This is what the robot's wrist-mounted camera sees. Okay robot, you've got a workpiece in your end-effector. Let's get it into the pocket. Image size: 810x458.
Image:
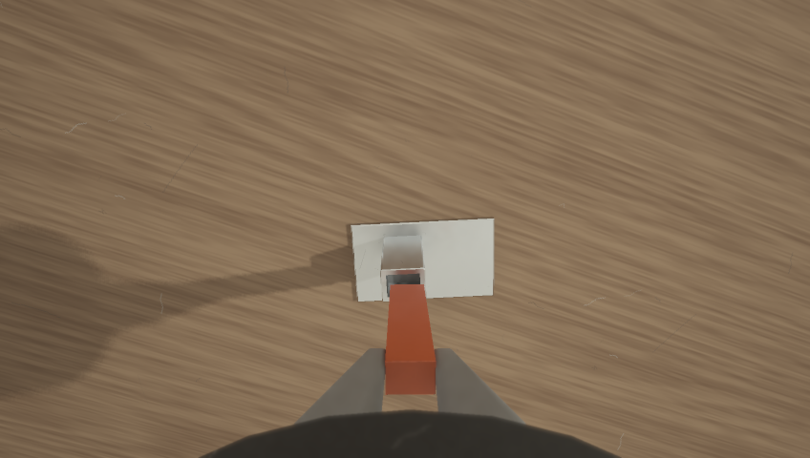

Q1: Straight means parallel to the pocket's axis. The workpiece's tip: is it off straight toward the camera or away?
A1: Away, by 8°.
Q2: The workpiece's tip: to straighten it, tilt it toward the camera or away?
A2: Toward, by 8°.
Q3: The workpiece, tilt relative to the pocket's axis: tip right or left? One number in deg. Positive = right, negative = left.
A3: 0
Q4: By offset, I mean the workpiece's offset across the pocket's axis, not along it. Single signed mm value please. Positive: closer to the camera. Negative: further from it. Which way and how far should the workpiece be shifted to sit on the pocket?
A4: 1
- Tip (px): (407, 295)
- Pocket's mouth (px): (403, 285)
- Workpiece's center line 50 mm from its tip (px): (409, 342)
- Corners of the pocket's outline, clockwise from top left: (385, 275), (419, 273), (420, 295), (387, 297)
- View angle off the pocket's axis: 25°
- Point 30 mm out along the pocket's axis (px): (403, 318)
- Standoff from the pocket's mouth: 7 mm
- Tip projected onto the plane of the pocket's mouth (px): (407, 288)
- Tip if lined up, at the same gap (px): (403, 292)
